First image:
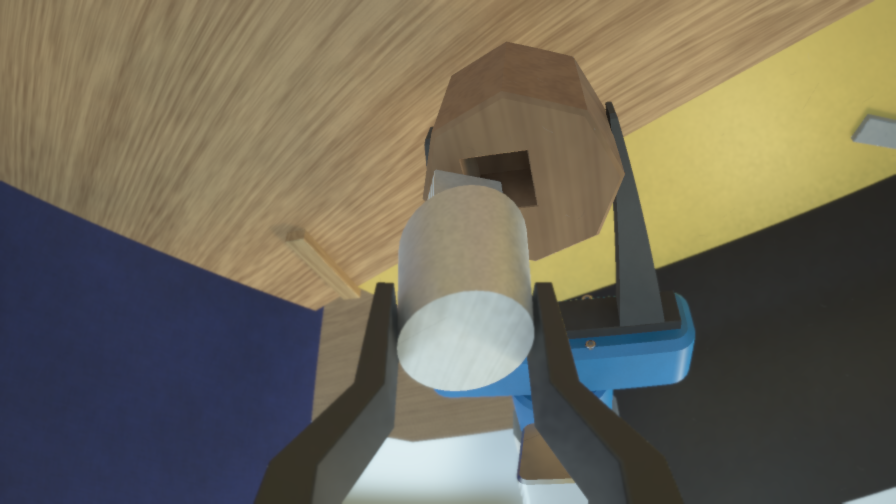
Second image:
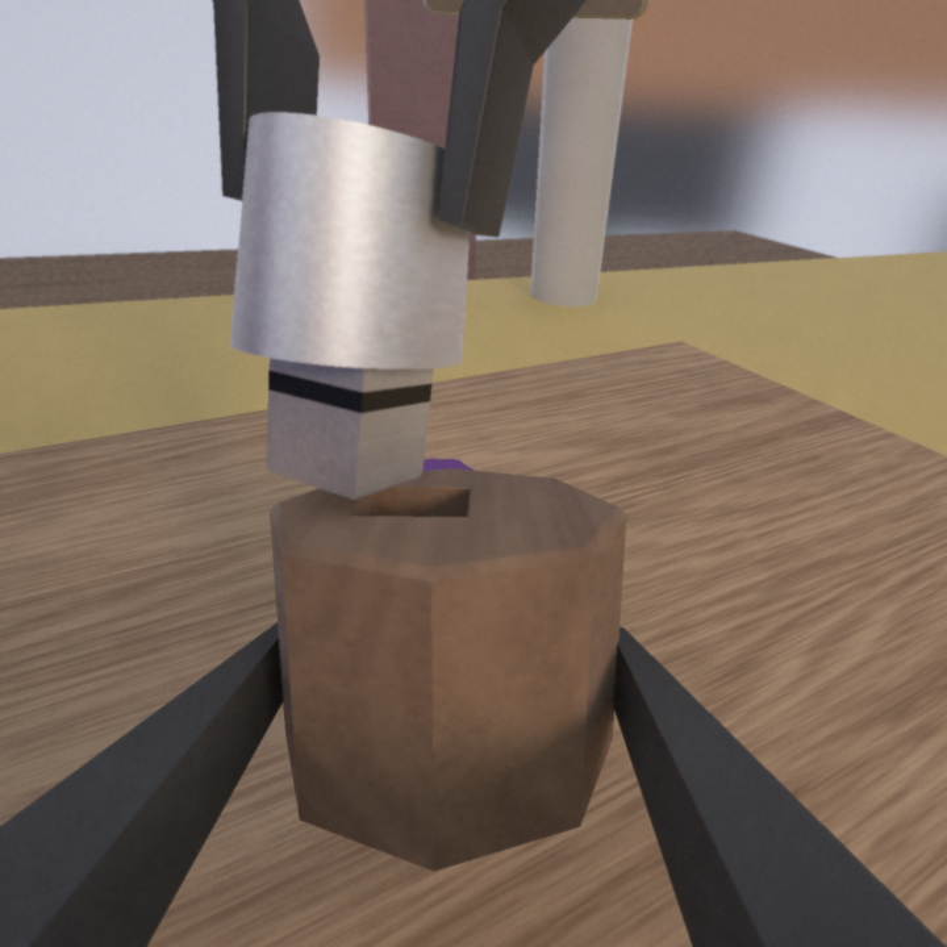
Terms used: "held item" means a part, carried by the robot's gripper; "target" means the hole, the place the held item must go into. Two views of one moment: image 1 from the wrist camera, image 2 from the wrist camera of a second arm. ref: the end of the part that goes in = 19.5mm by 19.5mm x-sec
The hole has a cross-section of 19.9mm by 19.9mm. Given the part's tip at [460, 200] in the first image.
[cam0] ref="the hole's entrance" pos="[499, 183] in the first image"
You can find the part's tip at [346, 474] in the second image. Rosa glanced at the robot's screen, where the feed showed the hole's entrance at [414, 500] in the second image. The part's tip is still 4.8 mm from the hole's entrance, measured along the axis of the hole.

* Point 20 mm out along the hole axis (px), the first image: [495, 224]
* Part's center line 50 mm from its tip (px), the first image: [464, 337]
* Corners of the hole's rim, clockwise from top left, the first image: [460, 159], [527, 150], [537, 205], [474, 212]
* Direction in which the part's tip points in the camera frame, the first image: [0.00, -0.70, 0.72]
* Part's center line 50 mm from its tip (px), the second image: [368, 170]
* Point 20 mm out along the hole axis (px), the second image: [412, 389]
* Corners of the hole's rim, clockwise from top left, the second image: [369, 486], [470, 487], [467, 516], [348, 515]
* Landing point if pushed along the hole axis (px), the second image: [347, 501]
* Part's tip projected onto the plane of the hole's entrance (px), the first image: [462, 190]

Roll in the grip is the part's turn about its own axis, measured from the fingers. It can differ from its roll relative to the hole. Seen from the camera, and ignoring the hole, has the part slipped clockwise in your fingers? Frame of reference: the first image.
Yes

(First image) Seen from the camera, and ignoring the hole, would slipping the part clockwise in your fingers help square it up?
No

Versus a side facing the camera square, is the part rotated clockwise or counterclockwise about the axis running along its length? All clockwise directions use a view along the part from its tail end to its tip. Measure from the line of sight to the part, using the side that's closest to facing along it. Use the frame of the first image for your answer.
Clockwise

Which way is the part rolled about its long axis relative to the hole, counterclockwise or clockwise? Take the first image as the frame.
Clockwise

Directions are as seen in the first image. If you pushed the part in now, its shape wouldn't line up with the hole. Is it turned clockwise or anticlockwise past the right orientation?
It's turned clockwise past it.

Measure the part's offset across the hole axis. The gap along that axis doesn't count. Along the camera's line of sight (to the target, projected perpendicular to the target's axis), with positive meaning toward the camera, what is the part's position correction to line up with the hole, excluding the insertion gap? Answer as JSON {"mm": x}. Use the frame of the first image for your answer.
{"mm": 4.8}

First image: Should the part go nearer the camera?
Yes

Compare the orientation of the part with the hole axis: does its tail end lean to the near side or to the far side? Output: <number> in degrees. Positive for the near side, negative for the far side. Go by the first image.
-1

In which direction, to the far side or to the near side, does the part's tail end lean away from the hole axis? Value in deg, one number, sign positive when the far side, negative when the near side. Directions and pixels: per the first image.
+1

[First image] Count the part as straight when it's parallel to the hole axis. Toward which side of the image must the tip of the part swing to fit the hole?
Right

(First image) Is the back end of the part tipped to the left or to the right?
right

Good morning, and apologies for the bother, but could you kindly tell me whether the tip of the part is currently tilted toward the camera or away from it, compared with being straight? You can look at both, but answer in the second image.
Away
